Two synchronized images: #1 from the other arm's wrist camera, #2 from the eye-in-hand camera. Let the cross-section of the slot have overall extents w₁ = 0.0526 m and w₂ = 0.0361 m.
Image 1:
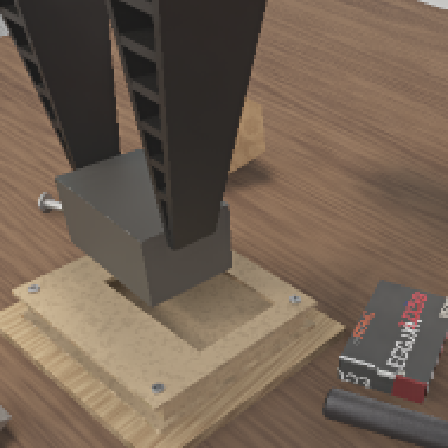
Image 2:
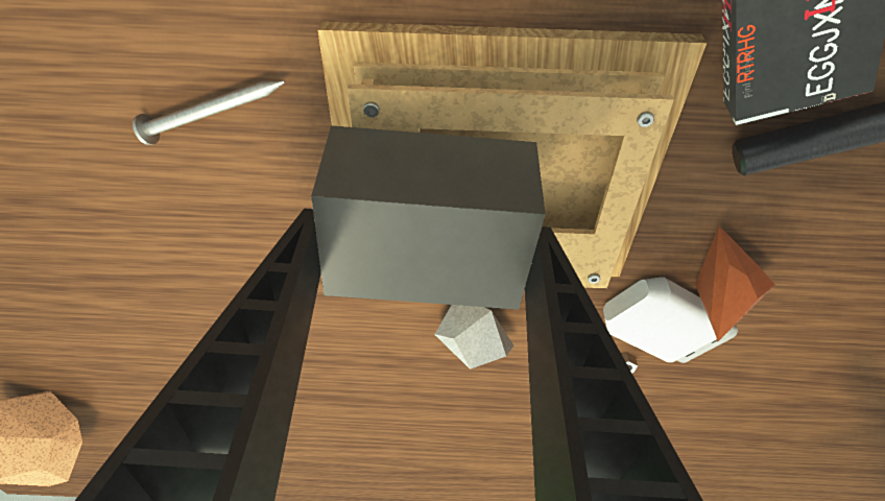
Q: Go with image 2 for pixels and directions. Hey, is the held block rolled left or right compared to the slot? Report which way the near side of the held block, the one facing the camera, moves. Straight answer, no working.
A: Right
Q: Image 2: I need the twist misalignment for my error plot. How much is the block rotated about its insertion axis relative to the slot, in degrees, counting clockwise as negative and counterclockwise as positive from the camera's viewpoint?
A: -3.1°
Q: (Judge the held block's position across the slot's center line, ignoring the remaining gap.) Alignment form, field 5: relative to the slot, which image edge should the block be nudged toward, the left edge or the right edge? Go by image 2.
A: Right edge
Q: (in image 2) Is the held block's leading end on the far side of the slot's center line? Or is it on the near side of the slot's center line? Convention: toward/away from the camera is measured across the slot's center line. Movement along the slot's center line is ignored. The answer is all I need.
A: Near side
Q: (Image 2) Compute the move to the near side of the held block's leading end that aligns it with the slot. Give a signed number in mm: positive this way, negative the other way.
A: -3.0
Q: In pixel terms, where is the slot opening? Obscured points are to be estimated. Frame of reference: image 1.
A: (189, 292)
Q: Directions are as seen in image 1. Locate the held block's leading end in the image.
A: (151, 254)
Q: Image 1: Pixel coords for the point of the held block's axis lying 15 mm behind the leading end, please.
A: (145, 219)
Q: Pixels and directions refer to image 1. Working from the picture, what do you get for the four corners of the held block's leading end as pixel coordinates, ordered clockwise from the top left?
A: (71, 241), (150, 210), (232, 268), (152, 308)
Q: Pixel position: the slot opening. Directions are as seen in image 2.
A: (514, 185)
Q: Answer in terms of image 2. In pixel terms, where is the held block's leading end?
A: (430, 186)
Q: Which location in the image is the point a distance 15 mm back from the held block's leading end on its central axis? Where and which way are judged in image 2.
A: (427, 225)
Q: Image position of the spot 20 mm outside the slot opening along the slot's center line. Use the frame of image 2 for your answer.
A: (517, 237)
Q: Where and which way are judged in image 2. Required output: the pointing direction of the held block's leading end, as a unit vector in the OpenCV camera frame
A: [0.04, -0.73, 0.68]
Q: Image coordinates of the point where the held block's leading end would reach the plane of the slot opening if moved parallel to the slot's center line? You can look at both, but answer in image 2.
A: (431, 178)
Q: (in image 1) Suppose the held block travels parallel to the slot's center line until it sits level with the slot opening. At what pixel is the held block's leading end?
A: (152, 262)
